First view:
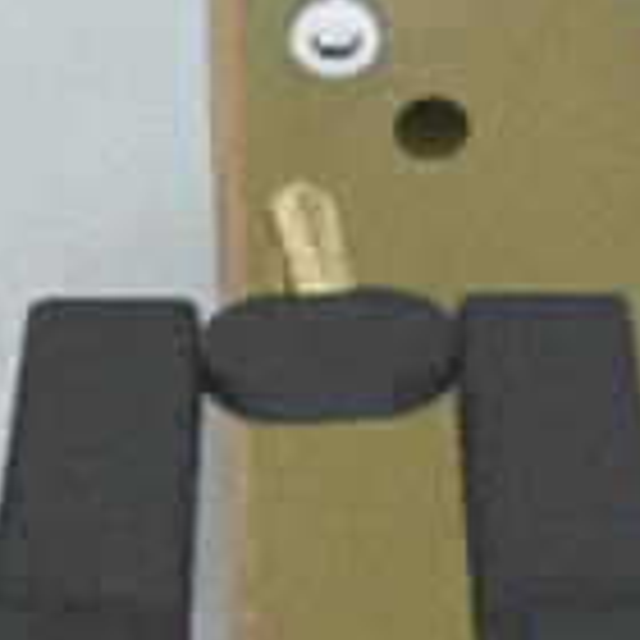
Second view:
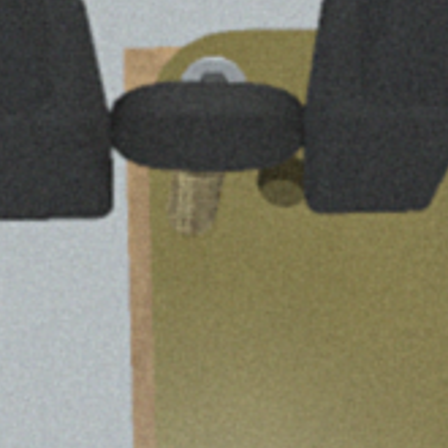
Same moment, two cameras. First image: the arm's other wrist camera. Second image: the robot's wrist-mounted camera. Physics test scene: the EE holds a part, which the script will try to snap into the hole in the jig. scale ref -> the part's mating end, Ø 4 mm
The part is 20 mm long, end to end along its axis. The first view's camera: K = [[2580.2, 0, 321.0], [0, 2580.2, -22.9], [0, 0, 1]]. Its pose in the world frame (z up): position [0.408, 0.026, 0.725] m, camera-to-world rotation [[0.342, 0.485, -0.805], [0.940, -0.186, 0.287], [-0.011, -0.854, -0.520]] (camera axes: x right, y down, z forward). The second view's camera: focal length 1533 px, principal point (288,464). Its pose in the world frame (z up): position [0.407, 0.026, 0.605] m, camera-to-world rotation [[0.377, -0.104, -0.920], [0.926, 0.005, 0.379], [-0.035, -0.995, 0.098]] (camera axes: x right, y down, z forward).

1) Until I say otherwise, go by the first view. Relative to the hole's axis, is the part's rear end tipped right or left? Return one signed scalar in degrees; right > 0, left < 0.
+6
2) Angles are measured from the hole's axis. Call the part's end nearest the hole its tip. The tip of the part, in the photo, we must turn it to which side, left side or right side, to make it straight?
right
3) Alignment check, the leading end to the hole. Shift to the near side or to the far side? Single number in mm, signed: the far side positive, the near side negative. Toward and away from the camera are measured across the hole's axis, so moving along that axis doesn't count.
-3.3
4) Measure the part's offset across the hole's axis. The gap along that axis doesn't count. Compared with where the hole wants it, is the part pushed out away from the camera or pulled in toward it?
Pushed out
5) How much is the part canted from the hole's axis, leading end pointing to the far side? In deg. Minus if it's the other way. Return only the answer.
+7
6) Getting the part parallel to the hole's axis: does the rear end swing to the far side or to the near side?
Far side
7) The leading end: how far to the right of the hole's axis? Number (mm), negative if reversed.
-7.7
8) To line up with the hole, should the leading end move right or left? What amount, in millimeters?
Right, 7.7 mm
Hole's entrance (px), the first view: (431,128)
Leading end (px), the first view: (300,213)
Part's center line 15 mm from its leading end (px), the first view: (328,353)
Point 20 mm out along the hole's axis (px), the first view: (448,351)
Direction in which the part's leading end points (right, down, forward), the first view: [-0.11, -0.40, 0.91]
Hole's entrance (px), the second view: (284,180)
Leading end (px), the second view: (190,213)
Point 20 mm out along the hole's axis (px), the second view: (295,97)
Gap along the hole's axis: 3.3 mm
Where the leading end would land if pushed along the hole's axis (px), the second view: (191,224)
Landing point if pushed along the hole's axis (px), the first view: (300,179)
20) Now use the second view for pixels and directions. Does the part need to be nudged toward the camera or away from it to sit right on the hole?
Away from it
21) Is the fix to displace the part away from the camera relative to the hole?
Yes
